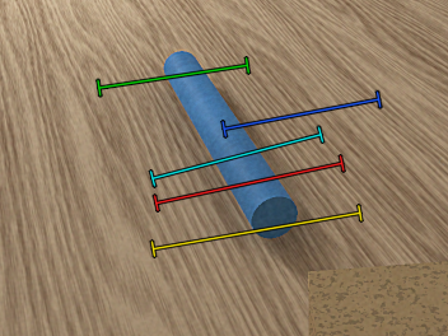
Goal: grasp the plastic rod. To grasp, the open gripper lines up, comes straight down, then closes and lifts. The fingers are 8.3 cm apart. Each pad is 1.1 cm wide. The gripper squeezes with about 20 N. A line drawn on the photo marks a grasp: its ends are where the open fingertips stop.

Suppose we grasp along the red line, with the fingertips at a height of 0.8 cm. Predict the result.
It's held firmly, and lifts cleanly.
